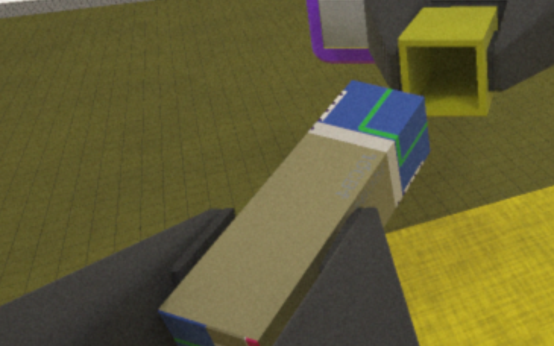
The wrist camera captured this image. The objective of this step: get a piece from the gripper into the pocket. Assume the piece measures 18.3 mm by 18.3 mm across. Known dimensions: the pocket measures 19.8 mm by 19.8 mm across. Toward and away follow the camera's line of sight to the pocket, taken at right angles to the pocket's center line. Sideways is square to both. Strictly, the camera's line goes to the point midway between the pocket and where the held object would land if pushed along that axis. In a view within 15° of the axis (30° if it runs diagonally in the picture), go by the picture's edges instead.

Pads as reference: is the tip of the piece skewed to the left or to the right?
Right
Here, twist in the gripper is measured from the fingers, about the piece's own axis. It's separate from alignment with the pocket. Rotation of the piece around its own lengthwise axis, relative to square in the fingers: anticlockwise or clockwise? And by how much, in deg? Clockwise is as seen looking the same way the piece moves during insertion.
4° clockwise
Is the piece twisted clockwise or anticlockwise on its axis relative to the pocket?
Clockwise
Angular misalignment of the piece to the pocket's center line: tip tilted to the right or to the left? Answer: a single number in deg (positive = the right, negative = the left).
4
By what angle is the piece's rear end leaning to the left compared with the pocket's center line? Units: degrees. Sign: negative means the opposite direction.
4
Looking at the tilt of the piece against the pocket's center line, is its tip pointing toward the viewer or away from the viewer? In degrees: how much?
23° toward
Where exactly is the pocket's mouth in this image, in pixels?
(443, 78)
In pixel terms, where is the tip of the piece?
(392, 115)
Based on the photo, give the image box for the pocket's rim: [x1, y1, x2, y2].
[405, 45, 479, 110]
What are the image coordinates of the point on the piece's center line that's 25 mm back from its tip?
(334, 196)
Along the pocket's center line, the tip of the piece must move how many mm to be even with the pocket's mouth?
30.6 mm
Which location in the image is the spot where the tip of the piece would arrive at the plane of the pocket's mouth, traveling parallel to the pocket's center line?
(422, 68)
